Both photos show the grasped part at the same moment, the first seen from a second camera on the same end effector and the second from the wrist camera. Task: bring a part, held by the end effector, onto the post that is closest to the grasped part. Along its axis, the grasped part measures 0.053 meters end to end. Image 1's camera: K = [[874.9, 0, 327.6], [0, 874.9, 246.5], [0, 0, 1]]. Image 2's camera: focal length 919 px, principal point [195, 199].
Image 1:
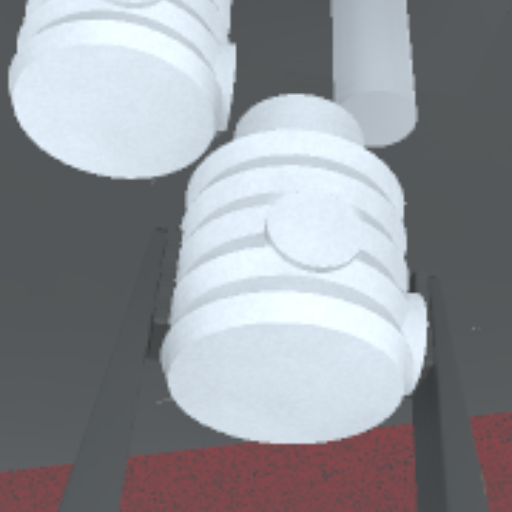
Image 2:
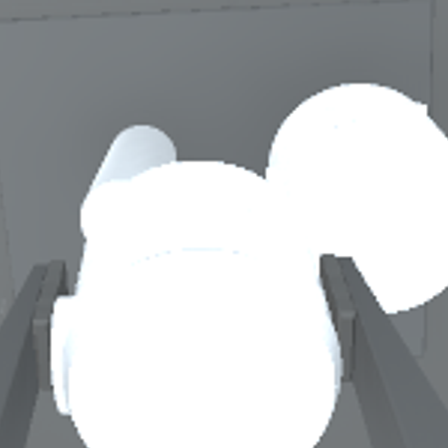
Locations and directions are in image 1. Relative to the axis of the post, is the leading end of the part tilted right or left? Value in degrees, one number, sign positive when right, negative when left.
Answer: 1
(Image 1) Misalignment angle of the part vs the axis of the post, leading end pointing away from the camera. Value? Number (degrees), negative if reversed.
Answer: 6
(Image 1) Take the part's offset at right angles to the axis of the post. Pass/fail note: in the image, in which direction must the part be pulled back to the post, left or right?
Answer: Right
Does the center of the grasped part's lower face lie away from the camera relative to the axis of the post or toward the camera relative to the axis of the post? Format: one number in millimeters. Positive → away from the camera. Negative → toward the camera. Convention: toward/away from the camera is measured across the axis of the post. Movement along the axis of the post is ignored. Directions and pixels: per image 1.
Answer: -3
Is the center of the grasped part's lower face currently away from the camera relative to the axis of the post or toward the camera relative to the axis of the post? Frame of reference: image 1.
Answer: Toward
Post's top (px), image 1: [375, 120]
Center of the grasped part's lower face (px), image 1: [298, 143]
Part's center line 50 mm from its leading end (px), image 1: [287, 369]
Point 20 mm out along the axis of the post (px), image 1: [380, 201]
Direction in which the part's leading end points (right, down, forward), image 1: [0.01, -0.77, 0.64]
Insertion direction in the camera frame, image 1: [-0.01, -0.83, 0.56]
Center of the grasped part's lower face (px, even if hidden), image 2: [196, 224]
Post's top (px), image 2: [121, 220]
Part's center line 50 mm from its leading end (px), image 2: [201, 378]
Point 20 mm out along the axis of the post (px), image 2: [108, 258]
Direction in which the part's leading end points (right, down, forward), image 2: [-0.01, -0.40, 0.92]
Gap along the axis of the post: 8 mm
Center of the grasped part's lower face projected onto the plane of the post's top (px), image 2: [197, 211]
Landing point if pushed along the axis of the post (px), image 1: [299, 113]
